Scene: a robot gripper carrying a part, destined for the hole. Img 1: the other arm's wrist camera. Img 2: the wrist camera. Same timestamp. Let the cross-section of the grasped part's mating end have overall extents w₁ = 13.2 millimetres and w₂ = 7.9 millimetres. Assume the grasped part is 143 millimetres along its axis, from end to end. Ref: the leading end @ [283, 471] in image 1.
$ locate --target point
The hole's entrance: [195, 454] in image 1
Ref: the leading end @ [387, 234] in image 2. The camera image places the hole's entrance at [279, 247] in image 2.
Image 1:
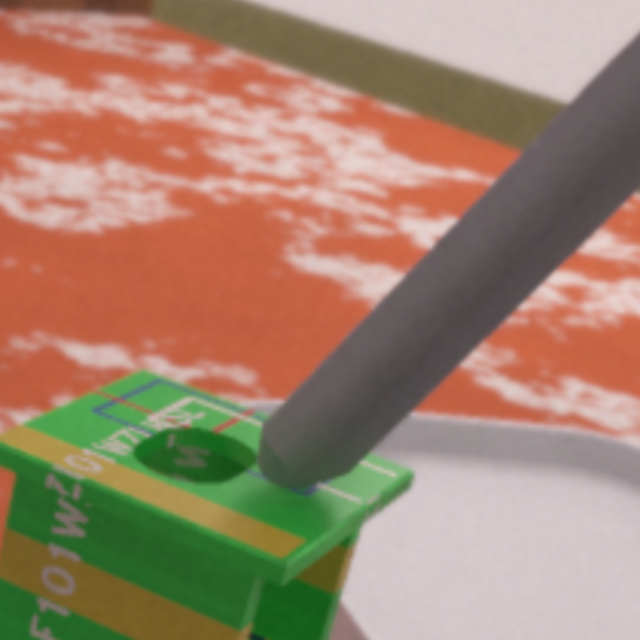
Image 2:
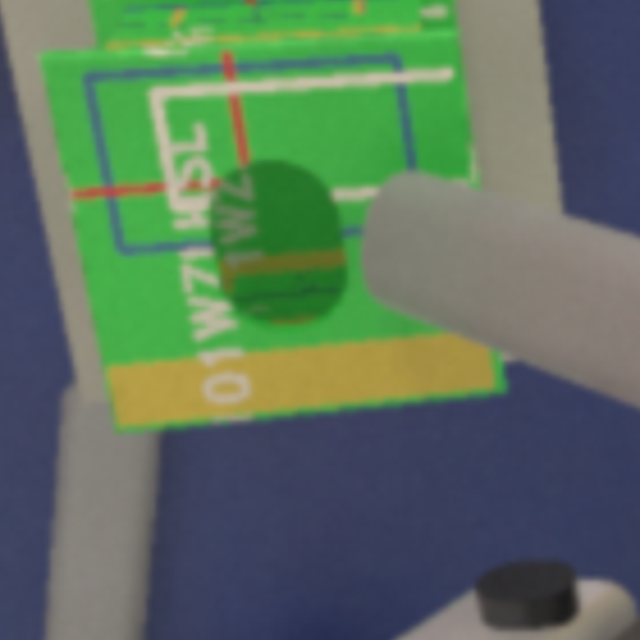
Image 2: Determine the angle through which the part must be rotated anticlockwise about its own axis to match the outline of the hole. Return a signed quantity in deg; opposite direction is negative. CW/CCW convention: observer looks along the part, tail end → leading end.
18
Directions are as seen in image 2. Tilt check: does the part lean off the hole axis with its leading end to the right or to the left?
left
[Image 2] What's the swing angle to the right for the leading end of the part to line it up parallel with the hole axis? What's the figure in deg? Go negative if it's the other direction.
27
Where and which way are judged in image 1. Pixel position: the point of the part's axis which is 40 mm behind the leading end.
[555, 196]
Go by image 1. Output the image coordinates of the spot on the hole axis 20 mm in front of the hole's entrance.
[238, 282]
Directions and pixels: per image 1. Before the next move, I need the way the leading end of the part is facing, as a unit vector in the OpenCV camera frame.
[-0.51, 0.64, 0.57]
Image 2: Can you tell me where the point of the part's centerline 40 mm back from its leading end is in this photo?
[613, 312]
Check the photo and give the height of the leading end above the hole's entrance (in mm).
1.5 mm
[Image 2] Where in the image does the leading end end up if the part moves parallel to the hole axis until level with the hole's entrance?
[387, 230]
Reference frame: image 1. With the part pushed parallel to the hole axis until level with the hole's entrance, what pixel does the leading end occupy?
[279, 484]
